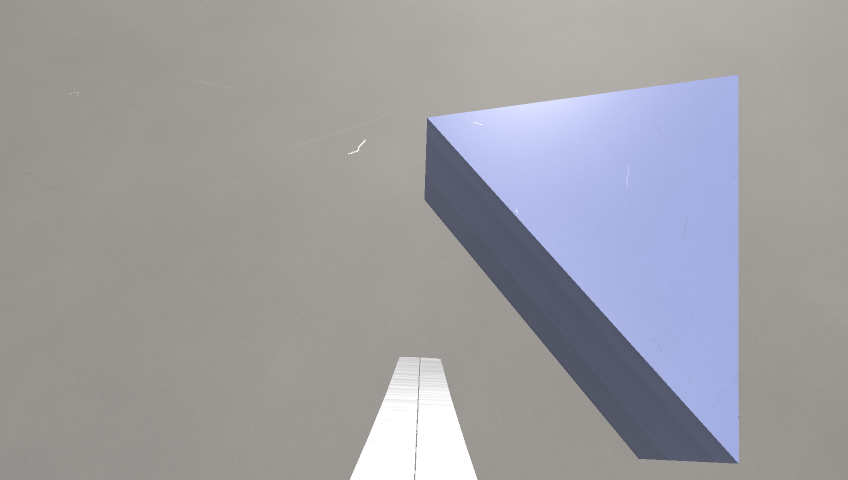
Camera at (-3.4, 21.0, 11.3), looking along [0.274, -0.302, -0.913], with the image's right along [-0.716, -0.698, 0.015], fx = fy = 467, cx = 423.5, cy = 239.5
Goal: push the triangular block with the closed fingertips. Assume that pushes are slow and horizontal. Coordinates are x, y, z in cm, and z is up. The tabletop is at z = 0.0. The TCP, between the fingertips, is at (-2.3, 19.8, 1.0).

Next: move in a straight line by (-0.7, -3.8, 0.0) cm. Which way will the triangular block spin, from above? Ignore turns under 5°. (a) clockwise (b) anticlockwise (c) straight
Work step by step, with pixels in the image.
The push goes from (419, 365) to (552, 267).
In the image, it goes mostly right.
The center of mass is at (595, 230). Projected to the push's height, it's at (584, 244).
The push's line passes through the center of mass.
Pushing right, through the center of mass, slides it with almost no turn.
Answer: c
